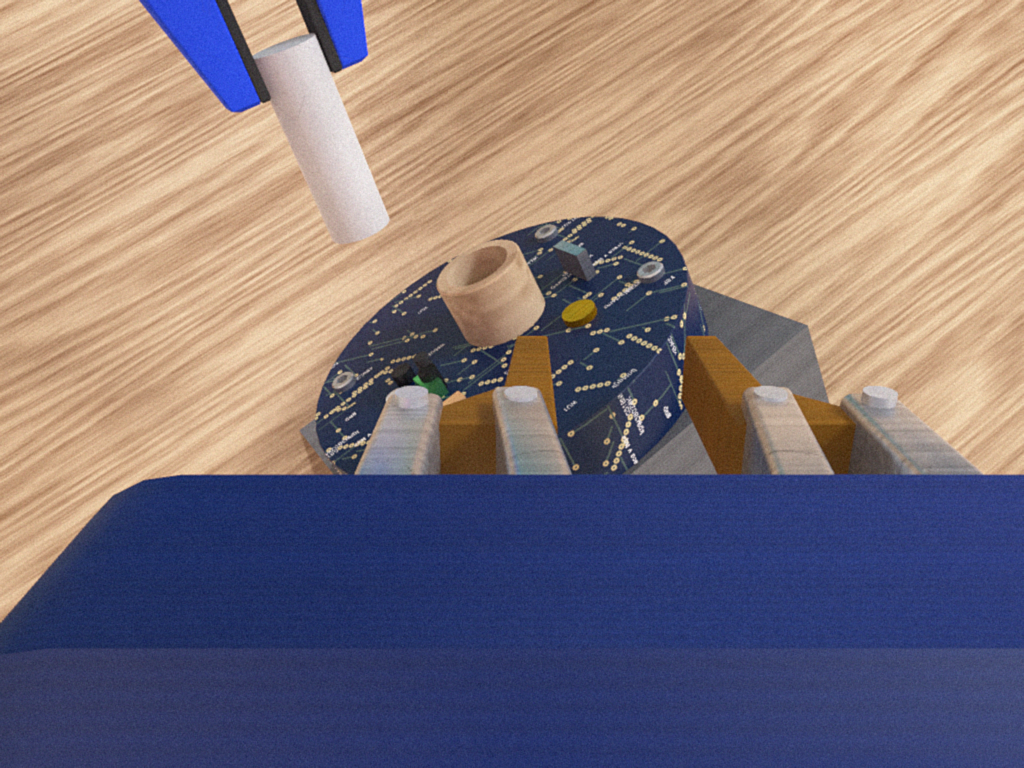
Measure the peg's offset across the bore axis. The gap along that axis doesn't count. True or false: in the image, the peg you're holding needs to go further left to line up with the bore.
False

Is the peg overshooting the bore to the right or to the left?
left

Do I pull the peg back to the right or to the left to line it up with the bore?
right

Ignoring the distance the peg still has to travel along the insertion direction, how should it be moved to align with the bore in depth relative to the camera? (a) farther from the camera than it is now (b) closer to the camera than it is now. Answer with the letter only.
b

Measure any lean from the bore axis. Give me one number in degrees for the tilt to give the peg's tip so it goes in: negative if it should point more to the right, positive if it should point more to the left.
-8°
